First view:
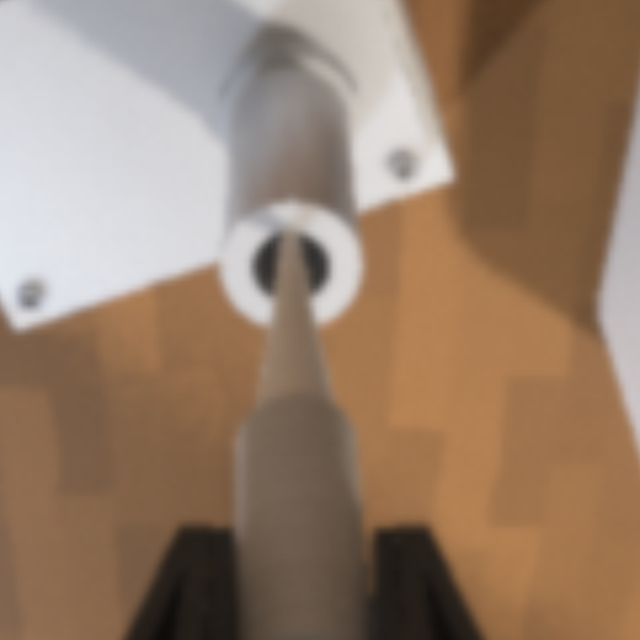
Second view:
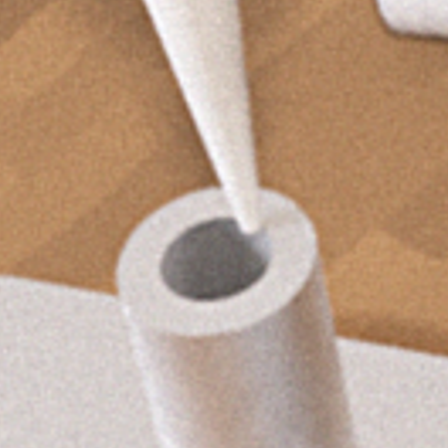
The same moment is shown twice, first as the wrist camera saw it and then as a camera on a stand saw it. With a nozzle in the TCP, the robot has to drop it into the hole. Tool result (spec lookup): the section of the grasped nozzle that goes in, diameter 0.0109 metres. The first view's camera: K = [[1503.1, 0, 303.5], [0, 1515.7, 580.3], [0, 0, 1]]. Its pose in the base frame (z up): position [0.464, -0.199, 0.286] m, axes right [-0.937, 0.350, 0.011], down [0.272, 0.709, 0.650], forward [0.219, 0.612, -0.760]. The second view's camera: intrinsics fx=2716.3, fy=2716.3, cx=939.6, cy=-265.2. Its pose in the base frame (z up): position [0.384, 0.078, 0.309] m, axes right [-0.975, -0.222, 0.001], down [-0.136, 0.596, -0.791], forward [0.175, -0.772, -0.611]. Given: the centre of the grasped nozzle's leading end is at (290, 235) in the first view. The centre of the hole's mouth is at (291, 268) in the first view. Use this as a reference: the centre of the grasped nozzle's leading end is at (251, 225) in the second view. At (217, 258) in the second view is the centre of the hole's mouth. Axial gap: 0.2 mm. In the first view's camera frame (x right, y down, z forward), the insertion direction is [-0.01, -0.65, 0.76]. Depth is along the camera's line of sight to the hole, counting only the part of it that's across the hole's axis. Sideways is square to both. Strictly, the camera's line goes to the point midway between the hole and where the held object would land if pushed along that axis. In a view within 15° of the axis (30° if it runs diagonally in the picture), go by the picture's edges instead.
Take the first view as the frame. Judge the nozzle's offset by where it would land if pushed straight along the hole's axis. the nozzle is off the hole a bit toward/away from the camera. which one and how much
toward, 5 mm
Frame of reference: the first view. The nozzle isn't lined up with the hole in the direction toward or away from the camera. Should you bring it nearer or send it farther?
Farther
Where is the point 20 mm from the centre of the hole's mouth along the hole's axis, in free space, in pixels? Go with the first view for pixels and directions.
(291, 340)
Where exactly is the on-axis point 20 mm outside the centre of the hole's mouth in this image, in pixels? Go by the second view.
(185, 127)
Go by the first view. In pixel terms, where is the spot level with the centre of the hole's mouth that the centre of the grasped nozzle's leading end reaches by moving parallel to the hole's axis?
(290, 234)
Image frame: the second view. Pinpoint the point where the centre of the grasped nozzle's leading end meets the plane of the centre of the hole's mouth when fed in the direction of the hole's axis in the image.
(252, 226)
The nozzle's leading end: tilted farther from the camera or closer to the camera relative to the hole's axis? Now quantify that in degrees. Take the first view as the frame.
2° closer
